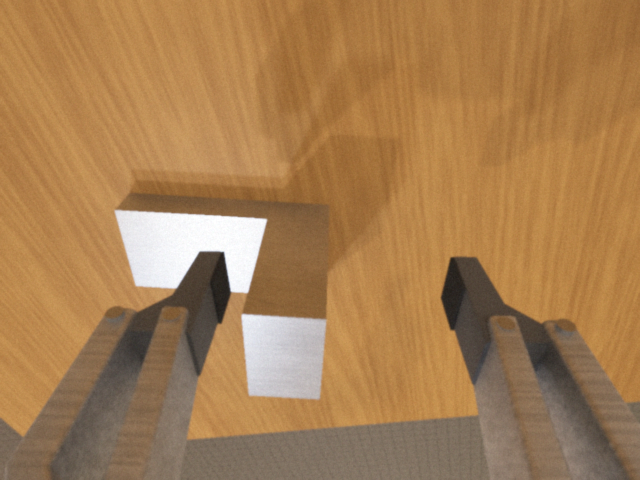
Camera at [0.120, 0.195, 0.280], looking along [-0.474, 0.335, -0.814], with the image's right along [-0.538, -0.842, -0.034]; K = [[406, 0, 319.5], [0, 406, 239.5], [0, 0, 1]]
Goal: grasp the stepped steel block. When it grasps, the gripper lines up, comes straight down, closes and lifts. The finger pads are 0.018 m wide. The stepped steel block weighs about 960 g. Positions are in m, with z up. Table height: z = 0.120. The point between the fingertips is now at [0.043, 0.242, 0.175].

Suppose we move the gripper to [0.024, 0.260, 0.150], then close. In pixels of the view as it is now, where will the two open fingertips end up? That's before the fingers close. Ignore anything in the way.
[237, 281] and [409, 285]

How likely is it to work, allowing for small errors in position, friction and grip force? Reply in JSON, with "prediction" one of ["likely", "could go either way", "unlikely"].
{"prediction": "likely"}

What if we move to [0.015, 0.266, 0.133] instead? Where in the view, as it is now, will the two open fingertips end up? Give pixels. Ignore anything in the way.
[247, 275] and [401, 279]

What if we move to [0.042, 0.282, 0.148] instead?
[172, 271] and [341, 275]

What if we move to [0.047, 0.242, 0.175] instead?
[222, 265] and [441, 271]

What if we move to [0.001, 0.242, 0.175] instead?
[298, 343] and [488, 349]

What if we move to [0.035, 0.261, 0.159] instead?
[214, 279] and [398, 284]

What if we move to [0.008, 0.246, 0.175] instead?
[277, 337] and [469, 343]

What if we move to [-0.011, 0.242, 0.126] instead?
[320, 281] and [466, 284]
